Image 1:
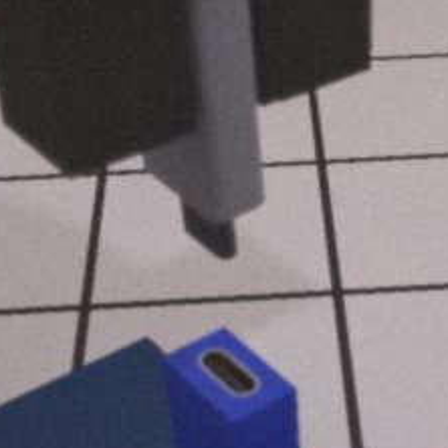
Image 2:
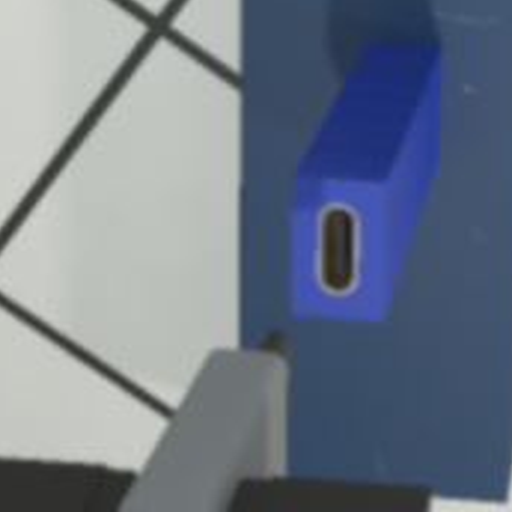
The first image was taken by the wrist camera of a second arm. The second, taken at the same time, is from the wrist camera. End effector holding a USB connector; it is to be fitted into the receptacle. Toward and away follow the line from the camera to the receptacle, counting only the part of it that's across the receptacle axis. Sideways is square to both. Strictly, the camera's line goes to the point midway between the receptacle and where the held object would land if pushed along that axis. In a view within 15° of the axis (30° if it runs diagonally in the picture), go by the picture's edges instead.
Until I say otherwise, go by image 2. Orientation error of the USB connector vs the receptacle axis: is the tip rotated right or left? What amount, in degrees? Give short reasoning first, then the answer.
Tip at (276, 372)
10 mm back along its center line: (235, 456)
If it were straight, that would be at (238, 456)
The difference has a component of 3.3 px left
At about 13.17 px/mm, that's 3.3 / 13.17 = 0.3 mm
Its back end leans asin(0.3 / 10) = 2° that way, so its tip points right
=> 2° right
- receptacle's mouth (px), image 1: (228, 372)
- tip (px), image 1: (210, 242)
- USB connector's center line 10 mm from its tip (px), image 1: (200, 161)
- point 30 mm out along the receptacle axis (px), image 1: (206, 145)
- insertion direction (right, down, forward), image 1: [0.02, 0.75, 0.66]
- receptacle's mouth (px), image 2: (338, 249)
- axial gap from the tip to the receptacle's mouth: 18.5 mm
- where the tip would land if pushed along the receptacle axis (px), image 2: (331, 249)
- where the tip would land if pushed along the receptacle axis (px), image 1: (224, 374)
